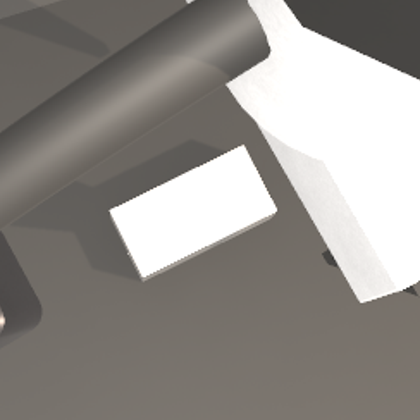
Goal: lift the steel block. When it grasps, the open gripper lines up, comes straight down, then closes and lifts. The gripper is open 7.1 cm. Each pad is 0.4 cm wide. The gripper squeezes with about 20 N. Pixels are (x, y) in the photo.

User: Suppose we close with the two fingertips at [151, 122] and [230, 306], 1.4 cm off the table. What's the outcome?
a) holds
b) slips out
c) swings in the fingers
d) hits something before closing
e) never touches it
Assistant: a
